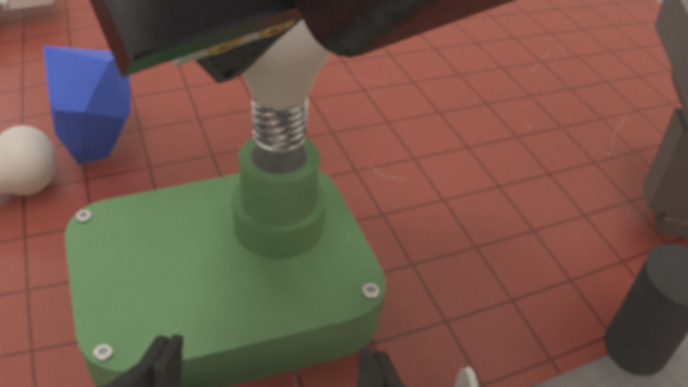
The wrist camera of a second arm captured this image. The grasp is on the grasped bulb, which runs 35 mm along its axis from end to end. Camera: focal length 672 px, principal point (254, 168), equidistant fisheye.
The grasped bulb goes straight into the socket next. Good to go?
Yes. It's lined up and straight, so push it straight in.
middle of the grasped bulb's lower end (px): (279, 136)
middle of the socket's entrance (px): (279, 155)
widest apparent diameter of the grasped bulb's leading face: 52 px
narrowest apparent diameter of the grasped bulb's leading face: 32 px
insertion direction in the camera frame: [0.01, 0.76, 0.65]
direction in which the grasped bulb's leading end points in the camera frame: [0.01, 0.76, 0.65]
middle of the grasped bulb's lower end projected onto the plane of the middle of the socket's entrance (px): (279, 155)
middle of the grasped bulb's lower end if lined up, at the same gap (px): (279, 136)
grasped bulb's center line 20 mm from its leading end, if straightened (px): (280, 58)
